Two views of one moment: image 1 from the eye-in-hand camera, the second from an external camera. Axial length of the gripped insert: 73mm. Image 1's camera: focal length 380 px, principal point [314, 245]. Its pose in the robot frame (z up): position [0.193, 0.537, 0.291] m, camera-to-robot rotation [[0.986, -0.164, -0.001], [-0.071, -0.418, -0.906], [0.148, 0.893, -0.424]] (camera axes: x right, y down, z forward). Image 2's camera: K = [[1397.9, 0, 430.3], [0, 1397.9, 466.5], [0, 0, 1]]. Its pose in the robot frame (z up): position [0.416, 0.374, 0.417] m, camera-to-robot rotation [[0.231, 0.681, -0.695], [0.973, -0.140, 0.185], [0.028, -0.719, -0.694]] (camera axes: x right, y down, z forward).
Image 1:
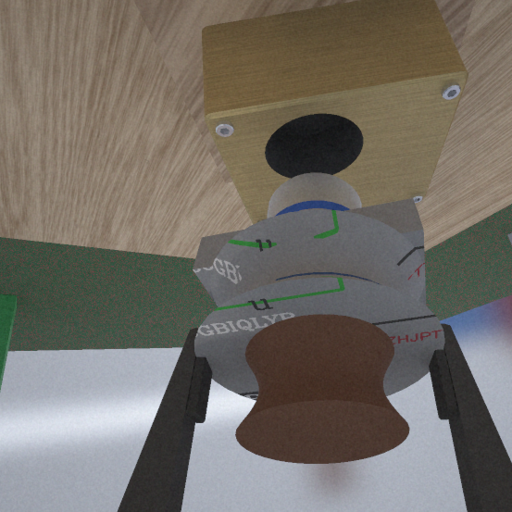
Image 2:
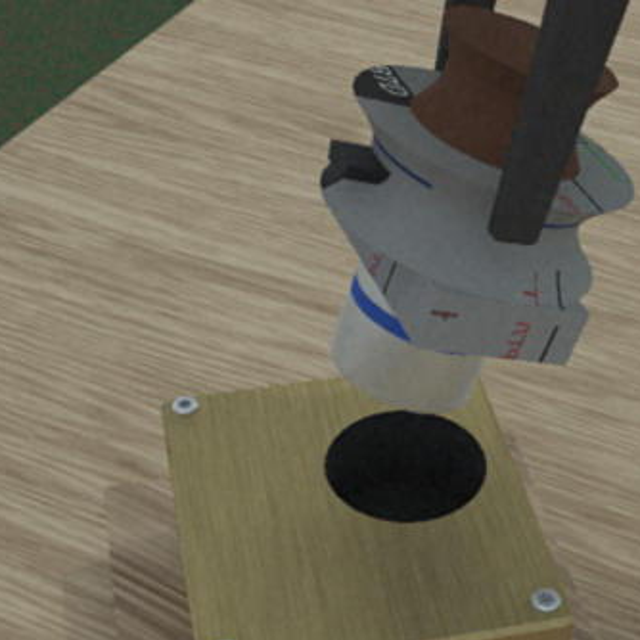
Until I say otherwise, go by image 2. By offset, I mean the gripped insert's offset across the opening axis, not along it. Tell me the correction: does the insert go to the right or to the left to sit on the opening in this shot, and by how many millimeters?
To the right, 1.8 millimeters
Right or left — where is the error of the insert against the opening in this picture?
Left
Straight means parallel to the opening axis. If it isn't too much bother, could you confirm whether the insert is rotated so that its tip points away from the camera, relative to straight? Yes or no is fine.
No
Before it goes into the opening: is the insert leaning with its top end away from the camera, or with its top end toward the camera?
away
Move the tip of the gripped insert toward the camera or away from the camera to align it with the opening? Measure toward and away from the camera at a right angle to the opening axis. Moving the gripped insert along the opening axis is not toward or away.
toward
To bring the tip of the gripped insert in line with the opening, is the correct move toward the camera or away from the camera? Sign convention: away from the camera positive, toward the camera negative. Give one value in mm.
-3.2
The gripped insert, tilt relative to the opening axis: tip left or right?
left
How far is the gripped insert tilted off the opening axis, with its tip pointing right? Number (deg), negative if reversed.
-19
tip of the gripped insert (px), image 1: [315, 210]
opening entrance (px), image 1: [314, 150]
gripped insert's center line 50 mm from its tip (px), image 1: [319, 338]
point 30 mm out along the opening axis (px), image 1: [327, 221]
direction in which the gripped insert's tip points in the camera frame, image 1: [-0.02, -0.70, 0.71]
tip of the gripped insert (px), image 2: [399, 371]
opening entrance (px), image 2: [405, 464]
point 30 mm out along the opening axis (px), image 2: [408, 359]
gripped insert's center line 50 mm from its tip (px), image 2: [485, 159]
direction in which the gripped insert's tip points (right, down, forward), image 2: [-0.35, 0.78, 0.52]
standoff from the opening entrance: 24.1 mm
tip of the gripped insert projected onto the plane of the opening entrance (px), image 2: [397, 454]
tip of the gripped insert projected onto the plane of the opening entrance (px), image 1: [305, 154]
